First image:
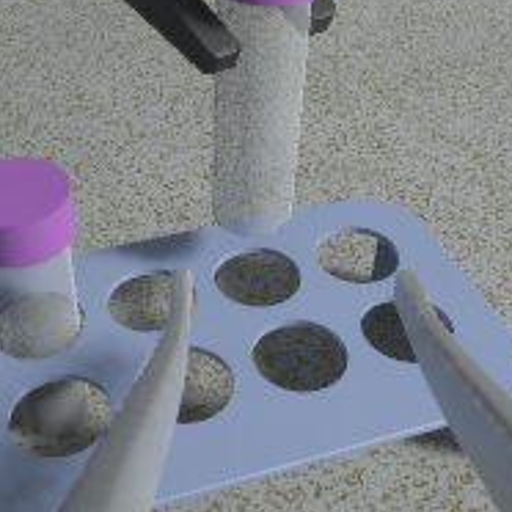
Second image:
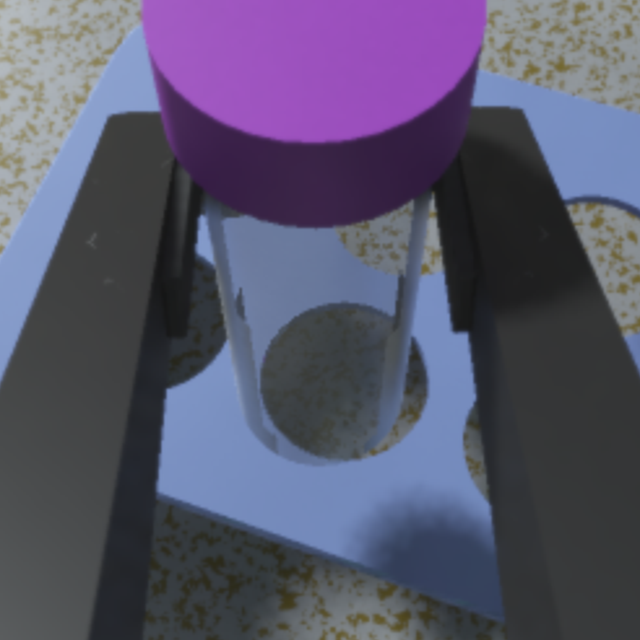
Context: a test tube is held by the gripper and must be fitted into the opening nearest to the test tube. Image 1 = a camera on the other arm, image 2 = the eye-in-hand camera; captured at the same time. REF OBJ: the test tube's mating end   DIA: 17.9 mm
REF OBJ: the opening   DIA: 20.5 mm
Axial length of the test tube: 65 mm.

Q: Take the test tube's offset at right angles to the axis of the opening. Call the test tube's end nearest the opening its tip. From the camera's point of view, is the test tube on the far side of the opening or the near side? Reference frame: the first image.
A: The far side
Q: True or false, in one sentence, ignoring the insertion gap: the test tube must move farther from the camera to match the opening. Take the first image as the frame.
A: False, it must not move farther from the camera.
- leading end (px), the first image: x=251, y=214
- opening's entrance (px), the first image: x=257, y=275
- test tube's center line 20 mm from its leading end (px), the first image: x=255, y=141
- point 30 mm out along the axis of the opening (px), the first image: x=264, y=170
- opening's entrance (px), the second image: x=344, y=378
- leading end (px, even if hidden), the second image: x=320, y=389
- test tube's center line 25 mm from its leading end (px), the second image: x=319, y=287
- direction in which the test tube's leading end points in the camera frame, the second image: [0.00, 0.51, 0.86]
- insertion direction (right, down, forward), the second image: [0.00, 0.51, 0.86]
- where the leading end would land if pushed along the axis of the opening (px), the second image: x=321, y=429
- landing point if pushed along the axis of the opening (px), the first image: x=248, y=256
